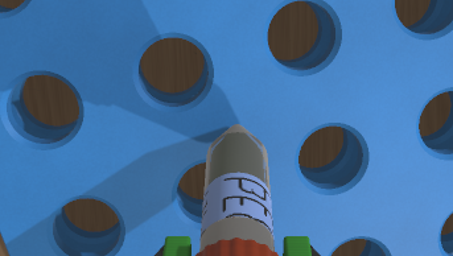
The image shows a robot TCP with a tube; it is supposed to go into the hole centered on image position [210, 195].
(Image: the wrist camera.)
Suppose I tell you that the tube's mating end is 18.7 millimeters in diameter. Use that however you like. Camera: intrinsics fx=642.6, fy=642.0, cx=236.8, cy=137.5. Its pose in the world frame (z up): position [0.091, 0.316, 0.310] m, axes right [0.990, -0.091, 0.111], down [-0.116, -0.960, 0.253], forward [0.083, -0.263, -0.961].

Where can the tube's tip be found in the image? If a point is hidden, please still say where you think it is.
(237, 130)

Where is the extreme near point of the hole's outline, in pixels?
(200, 164)

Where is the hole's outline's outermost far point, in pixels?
(219, 224)

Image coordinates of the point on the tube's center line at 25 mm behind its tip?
(237, 173)

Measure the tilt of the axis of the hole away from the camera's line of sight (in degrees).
20

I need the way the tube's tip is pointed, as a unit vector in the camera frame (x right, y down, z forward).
[0.00, -0.52, 0.85]

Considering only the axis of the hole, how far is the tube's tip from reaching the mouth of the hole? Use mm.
2 mm

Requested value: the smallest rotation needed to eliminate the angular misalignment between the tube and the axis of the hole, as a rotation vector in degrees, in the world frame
[-16, 8, 0]

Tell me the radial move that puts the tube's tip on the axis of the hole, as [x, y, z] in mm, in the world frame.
[-11.1, -22.0, 0.0]

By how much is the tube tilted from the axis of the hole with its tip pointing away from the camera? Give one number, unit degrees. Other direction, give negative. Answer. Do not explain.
-14

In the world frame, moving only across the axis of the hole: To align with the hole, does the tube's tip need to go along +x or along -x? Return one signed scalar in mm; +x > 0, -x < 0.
-11

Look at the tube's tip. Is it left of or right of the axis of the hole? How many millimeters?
15 mm right

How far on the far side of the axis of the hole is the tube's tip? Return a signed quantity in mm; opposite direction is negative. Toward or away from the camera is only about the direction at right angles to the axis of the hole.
-20

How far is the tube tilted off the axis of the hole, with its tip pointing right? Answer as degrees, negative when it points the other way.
10

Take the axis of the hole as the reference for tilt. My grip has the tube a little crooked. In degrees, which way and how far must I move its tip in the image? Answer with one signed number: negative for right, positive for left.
10°
